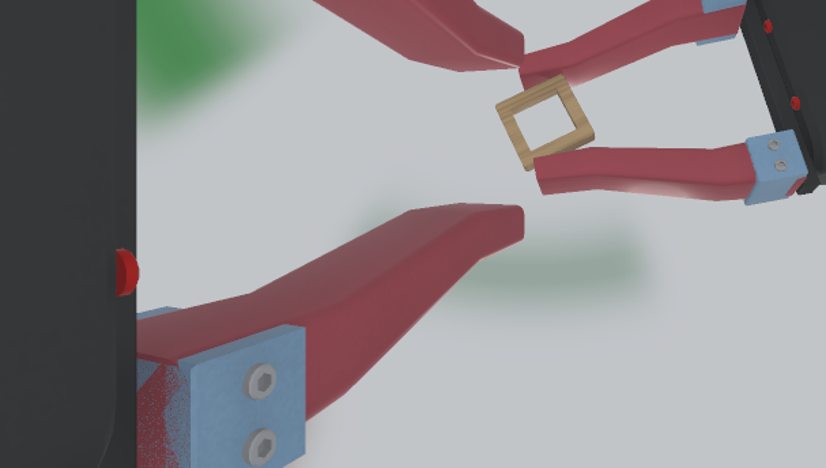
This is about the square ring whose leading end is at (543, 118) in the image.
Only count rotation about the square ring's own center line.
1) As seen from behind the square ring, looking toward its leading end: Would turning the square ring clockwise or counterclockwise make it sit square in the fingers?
Counterclockwise

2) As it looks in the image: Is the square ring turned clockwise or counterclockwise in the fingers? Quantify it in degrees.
15° counterclockwise

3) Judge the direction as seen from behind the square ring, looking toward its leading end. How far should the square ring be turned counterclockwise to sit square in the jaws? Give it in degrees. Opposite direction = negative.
15
